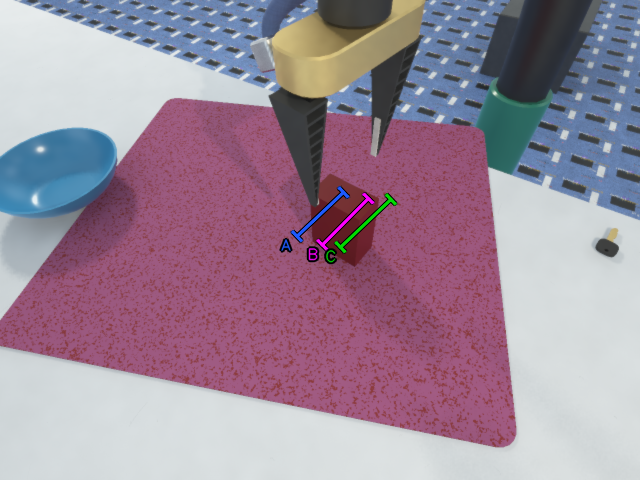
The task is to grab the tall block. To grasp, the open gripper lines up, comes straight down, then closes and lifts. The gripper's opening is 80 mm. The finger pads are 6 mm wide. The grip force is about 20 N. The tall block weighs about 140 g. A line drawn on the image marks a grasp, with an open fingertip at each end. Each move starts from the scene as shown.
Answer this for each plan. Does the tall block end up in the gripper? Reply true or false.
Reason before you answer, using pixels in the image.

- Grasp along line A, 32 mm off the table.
Open fingertips: (297, 236) and (343, 192)
Way in: clear.
The fingers overlap it by 47 mm from their tips.
Width at the pads: 32 mm
Once gripped, the pads press on it head-on.
Weight: about 140 g
Center of mass: (342, 221), 29 mm horizontally from the middle of where it's gripped
The pads can hold that.
Answer: true

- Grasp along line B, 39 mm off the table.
Open fingertips: (322, 244) and (368, 198)
Way in: clear.
The fingers overlap it by 40 mm from their tips.
Width at the pads: 32 mm
Once gripped, the pads press on it head-on.
Weight: about 140 g
Center of mass: (342, 221), 2 mm horizontally from the middle of where it's gripped
The pads can hold that.
Answer: true
